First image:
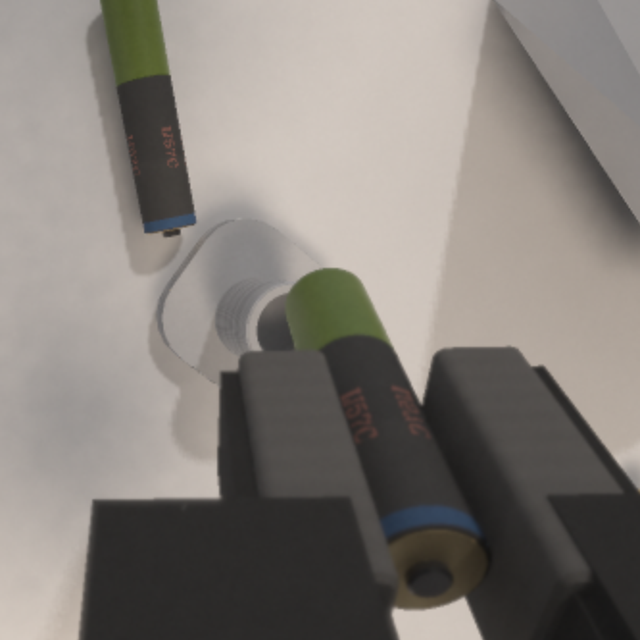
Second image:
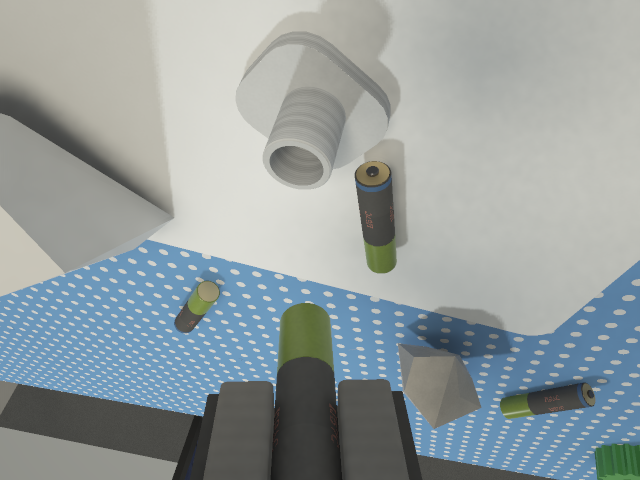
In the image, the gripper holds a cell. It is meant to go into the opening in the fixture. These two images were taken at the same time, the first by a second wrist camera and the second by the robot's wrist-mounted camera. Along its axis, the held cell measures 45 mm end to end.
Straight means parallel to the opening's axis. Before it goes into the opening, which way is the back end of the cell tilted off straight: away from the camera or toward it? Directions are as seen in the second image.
The back end is tilted 27° toward the camera.

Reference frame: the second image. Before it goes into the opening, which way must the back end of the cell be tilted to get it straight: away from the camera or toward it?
The back end must be tilted 27° away from the camera.

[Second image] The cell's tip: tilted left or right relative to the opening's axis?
left

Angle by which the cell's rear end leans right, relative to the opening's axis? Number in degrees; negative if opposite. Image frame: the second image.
8

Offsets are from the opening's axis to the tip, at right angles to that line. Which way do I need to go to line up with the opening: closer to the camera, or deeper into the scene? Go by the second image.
Closer to the camera.

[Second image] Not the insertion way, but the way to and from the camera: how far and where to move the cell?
6.2 mm closer to the camera
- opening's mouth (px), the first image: (291, 329)
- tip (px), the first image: (325, 302)
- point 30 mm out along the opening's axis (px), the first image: (374, 353)
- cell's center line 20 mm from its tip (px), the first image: (359, 394)
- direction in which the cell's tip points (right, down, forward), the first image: [0.02, -0.57, 0.82]
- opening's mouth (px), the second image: (296, 166)
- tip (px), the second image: (305, 322)
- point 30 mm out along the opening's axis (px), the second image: (261, 271)
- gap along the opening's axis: 35.3 mm
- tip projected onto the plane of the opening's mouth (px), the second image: (337, 196)
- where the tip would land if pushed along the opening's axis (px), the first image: (237, 286)

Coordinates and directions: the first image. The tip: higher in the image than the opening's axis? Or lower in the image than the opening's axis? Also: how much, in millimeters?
5.1 mm higher
